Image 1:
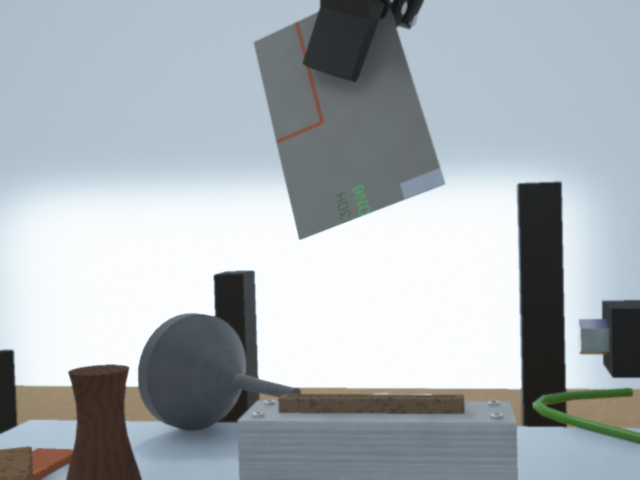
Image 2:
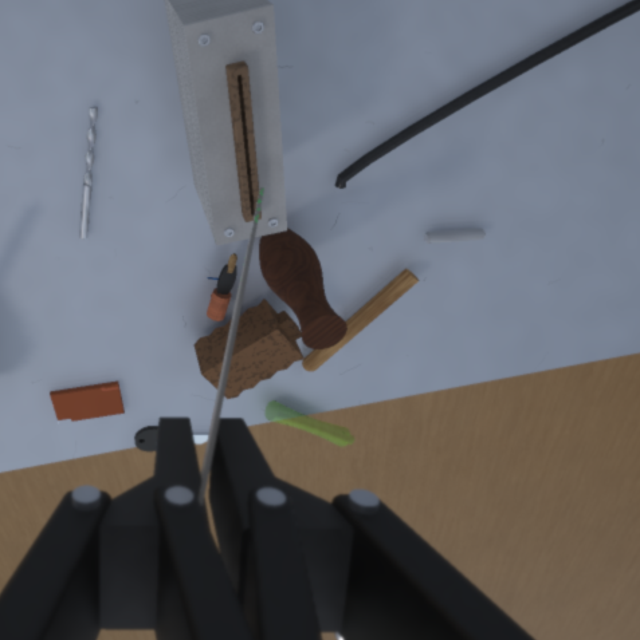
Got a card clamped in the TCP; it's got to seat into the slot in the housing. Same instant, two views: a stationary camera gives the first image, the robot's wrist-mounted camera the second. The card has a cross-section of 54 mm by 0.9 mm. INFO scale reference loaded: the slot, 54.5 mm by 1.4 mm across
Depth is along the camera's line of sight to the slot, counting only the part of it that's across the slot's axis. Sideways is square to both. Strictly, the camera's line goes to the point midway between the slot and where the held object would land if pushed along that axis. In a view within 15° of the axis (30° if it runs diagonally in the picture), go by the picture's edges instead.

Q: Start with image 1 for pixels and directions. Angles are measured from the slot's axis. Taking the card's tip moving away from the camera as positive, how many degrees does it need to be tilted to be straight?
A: 26°

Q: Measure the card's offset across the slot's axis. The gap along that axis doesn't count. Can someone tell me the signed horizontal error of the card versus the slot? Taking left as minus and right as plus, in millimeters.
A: +1.7 mm

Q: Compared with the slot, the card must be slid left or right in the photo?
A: Left

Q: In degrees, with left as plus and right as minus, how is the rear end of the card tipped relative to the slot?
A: +12°

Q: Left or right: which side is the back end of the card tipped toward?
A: Left

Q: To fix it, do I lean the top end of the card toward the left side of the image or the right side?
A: Right side

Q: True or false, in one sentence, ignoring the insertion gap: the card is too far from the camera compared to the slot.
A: True, it is too far from the camera.

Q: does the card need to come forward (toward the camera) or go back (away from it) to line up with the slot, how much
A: forward, 14.3 mm

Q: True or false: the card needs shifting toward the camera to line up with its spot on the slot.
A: True
